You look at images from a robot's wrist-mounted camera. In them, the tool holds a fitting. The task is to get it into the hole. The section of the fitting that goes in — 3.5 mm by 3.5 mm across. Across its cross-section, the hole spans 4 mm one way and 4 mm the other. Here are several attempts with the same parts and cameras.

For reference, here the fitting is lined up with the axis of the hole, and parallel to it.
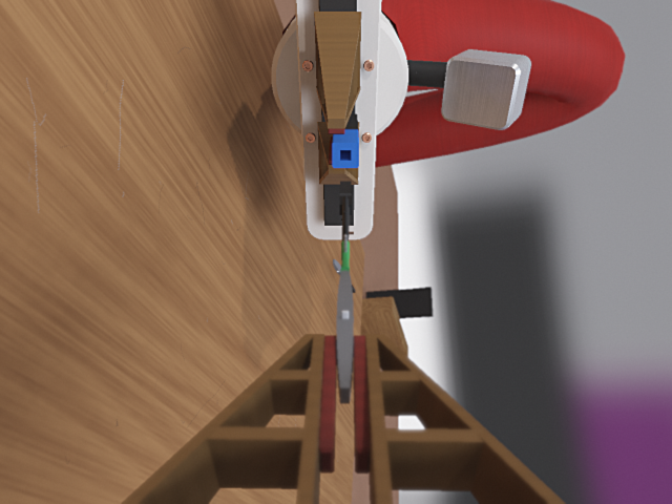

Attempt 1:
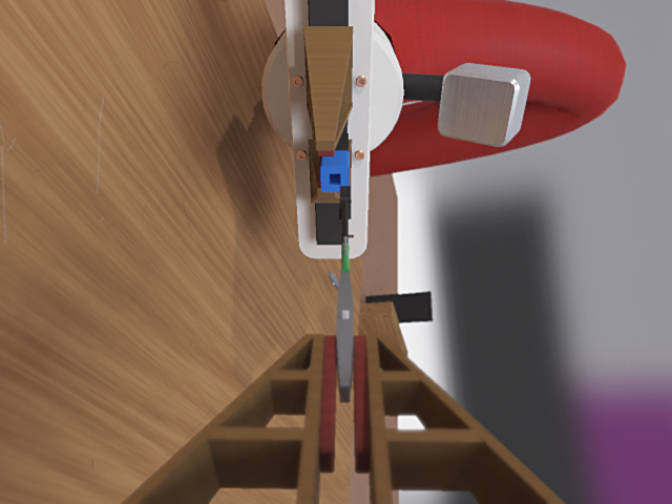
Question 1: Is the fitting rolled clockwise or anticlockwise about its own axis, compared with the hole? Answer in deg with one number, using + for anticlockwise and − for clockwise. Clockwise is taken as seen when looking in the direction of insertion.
0

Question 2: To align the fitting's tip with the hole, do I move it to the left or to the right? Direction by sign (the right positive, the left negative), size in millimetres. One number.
-4

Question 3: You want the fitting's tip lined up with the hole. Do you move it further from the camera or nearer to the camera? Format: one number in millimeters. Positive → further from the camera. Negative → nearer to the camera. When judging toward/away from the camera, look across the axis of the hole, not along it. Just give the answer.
2
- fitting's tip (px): x=345, y=190

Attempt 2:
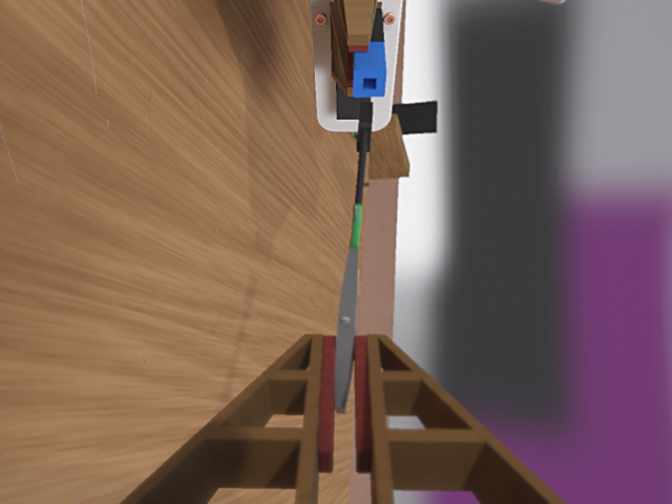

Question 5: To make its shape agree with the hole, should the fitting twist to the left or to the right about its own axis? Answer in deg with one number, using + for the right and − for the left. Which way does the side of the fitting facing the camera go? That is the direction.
2

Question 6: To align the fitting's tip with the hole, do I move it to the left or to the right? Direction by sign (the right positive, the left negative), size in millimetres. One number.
1

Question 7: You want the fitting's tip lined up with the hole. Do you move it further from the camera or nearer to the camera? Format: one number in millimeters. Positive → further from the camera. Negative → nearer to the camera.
3
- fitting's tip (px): x=367, y=106

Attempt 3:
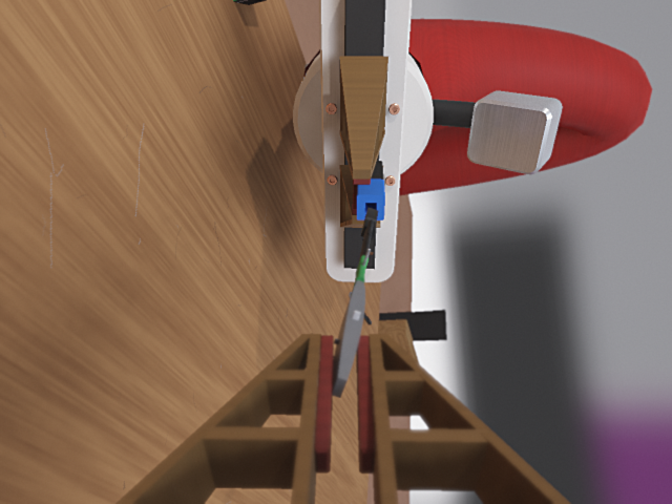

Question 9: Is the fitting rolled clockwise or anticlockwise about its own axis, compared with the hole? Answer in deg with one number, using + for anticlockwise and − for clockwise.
-16

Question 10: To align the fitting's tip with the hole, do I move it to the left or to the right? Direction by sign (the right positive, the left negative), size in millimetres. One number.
0

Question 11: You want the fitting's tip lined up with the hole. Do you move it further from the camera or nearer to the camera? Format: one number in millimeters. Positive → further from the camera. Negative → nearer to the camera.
2
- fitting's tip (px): x=371, y=213

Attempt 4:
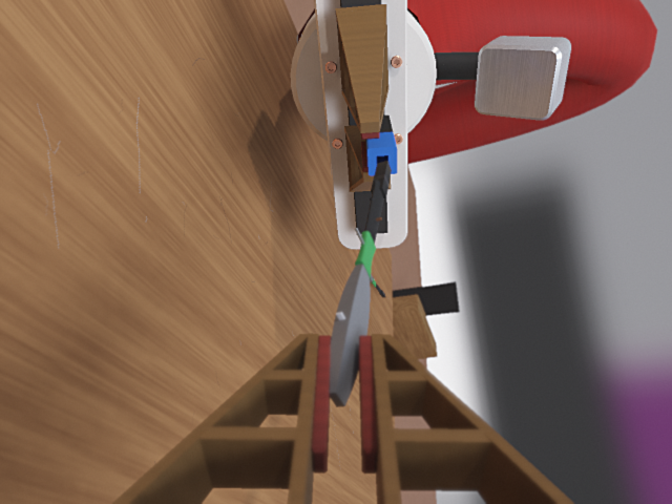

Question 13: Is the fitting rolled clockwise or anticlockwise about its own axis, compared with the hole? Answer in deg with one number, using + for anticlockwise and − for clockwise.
18

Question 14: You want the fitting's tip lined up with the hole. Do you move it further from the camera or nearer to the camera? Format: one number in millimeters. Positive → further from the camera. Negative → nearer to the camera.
3
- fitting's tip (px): x=384, y=166

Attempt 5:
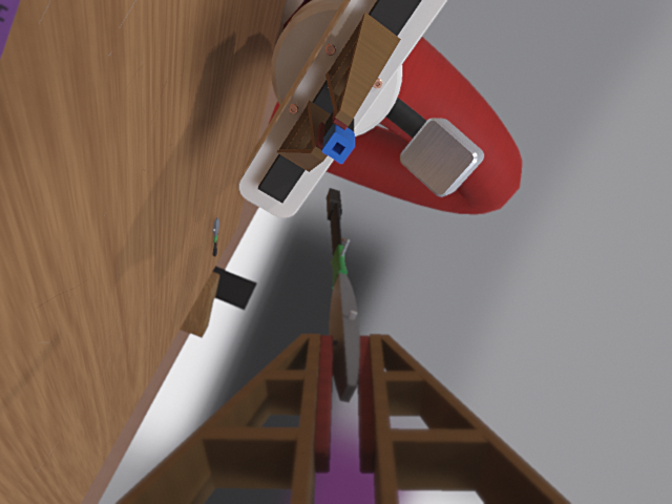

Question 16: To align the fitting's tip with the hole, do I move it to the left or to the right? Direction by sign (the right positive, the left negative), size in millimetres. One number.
1

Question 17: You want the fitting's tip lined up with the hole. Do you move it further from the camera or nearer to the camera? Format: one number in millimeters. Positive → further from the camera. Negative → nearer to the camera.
0
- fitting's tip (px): x=333, y=193

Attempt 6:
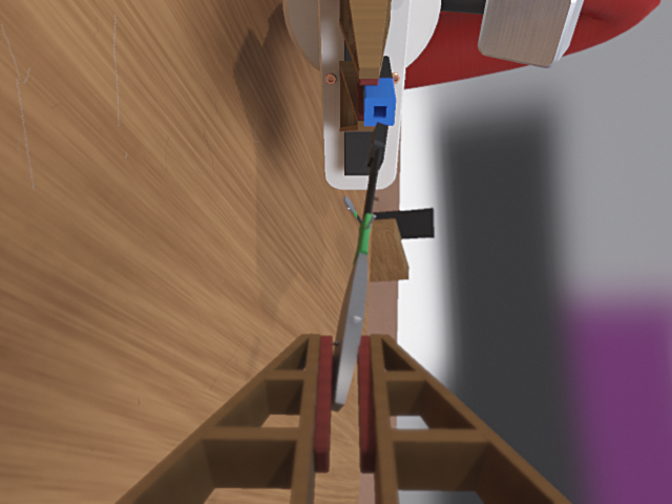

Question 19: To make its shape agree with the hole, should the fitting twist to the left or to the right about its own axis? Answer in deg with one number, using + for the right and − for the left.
-17

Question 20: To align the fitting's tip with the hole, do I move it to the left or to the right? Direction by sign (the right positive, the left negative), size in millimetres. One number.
0

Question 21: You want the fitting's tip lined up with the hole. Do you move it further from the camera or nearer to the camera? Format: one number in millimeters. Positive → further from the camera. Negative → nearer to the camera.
3
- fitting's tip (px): x=380, y=128

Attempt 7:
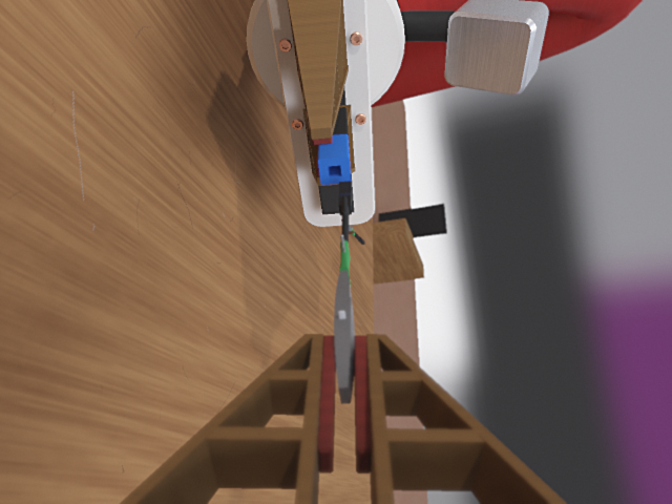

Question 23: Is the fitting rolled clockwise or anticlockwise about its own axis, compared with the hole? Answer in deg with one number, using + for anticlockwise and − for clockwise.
2

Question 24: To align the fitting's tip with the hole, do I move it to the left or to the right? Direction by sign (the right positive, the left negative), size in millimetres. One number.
-3

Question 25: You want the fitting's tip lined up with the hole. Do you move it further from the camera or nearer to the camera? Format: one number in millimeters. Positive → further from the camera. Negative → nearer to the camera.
-5
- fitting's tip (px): x=345, y=186
